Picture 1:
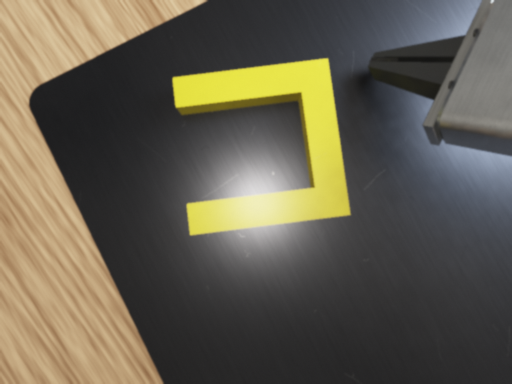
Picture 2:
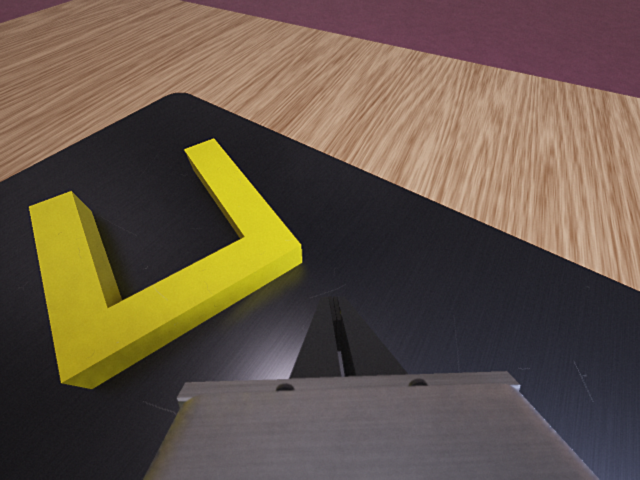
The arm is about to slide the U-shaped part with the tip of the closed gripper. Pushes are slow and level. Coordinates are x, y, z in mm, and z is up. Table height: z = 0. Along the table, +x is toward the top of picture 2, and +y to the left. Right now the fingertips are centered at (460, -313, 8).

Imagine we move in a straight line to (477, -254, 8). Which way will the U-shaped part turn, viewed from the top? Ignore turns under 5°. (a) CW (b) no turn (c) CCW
b

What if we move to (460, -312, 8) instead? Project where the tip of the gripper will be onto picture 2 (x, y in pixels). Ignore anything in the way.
(329, 310)

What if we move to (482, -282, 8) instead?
(270, 269)

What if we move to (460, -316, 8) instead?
(338, 311)

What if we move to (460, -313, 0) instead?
(331, 316)
